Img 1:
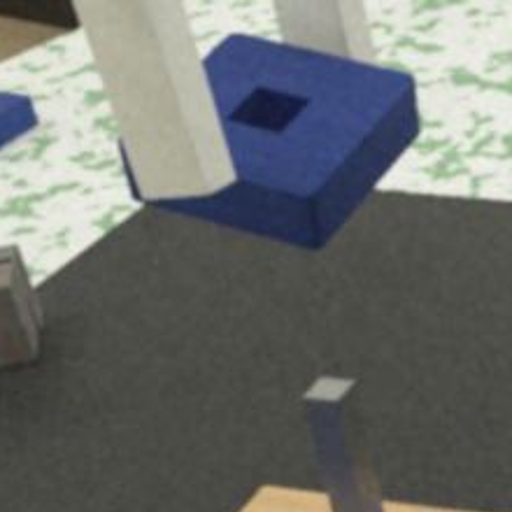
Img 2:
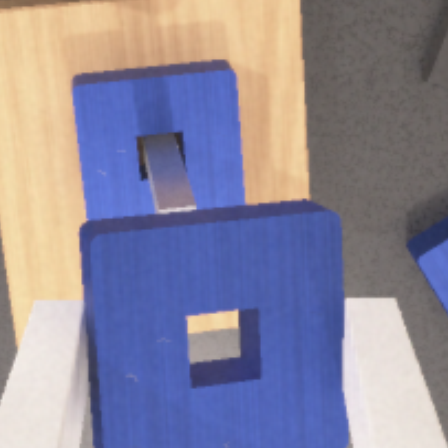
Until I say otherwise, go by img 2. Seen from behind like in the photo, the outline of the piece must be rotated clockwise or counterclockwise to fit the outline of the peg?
counterclockwise
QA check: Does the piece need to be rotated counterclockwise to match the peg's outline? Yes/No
Yes
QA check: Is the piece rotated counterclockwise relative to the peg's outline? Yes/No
No
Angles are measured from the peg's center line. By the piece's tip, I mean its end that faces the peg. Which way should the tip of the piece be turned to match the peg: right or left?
Right
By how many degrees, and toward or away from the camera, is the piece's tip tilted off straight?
8 degrees, away from the camera.
